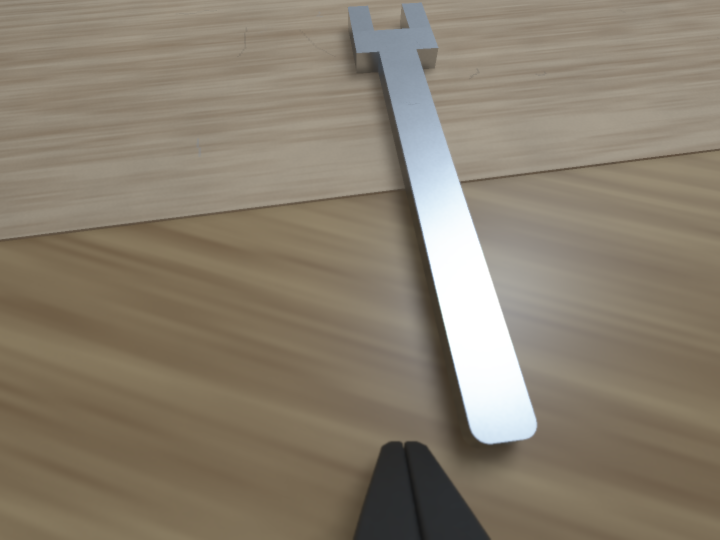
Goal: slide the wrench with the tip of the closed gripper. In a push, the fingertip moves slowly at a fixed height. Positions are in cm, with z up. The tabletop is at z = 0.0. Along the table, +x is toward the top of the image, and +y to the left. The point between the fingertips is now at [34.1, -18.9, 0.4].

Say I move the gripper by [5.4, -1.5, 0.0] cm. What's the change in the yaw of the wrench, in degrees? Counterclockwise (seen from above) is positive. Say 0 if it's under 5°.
8
